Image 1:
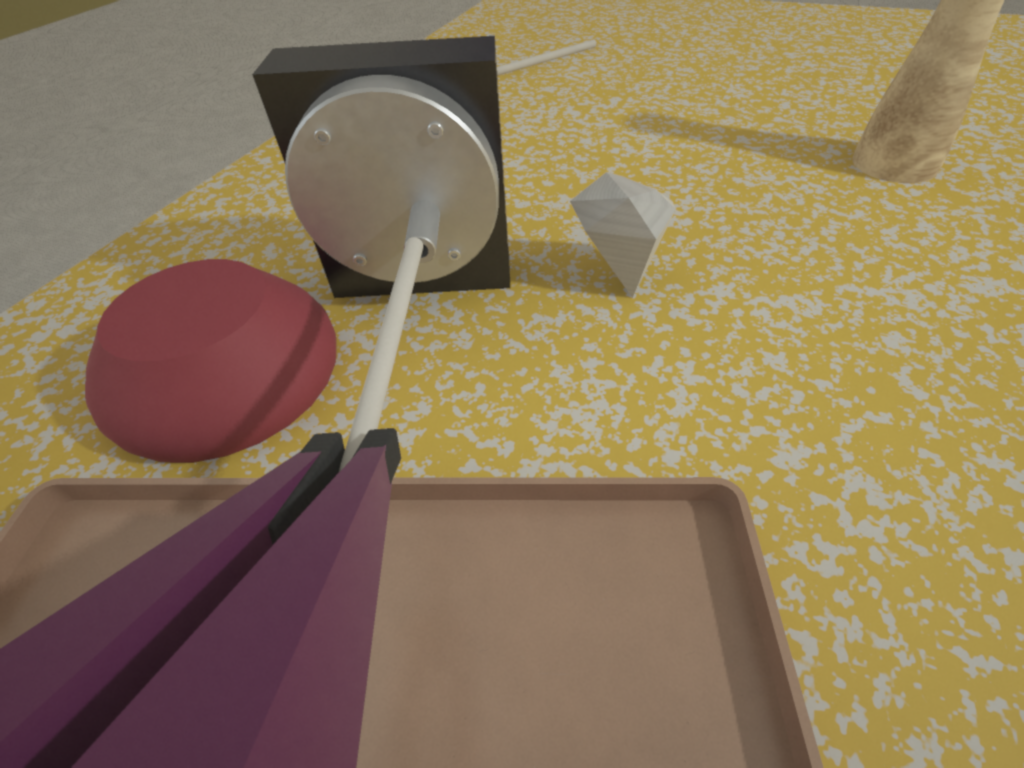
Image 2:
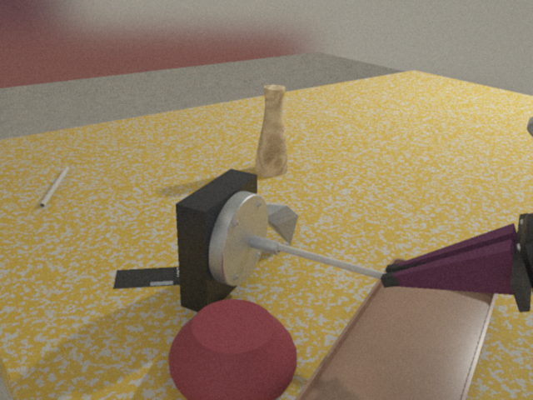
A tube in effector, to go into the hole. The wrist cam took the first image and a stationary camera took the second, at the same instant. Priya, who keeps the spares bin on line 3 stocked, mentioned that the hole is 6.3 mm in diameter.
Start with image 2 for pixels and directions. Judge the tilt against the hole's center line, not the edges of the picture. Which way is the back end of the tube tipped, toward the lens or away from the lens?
Toward the lens

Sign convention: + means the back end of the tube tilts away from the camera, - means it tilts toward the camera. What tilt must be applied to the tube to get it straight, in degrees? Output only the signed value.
+4

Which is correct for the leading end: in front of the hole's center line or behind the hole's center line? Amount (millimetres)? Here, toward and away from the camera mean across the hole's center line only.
3 mm in front

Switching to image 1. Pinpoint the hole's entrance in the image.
(419, 250)

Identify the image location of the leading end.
(414, 244)

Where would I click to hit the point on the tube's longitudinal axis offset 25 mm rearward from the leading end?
(403, 285)

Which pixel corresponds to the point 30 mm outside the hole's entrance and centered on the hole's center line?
(412, 303)

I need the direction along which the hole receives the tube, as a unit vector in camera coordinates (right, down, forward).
[-0.04, -0.74, 0.67]

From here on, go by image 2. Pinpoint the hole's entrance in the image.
(279, 249)

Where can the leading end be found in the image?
(279, 247)

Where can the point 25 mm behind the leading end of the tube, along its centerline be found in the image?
(305, 254)

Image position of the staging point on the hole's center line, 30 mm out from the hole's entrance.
(312, 258)

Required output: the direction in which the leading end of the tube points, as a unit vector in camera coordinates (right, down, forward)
[-0.87, -0.20, 0.45]

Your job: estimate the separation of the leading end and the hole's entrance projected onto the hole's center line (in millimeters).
0

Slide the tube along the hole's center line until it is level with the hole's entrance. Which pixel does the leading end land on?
(278, 247)

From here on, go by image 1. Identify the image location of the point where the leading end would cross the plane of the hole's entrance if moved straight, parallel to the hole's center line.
(414, 244)
